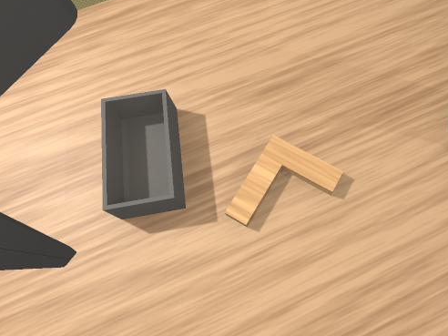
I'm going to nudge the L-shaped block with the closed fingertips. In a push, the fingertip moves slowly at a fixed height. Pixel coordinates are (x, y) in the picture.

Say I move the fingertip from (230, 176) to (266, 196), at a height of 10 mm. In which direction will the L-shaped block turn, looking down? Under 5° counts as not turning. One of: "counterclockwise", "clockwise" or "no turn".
counterclockwise
